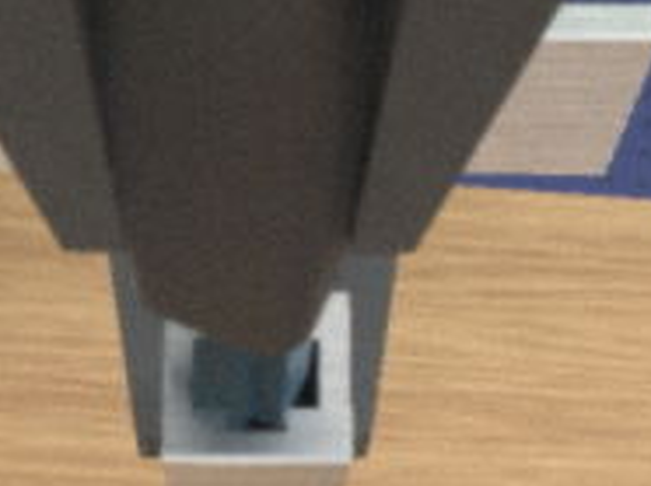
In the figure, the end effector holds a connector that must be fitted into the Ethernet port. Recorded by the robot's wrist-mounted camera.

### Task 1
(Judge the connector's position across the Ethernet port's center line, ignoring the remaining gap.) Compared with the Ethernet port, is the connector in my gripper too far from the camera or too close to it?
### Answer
It's too close to the camera.
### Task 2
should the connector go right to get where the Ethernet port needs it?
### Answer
yes
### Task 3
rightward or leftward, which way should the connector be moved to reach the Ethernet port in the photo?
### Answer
rightward
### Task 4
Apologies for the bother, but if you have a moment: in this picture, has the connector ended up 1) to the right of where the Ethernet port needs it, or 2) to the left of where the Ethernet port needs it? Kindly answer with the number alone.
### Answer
2
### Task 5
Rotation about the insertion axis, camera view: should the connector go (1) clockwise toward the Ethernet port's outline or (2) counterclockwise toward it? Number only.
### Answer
2
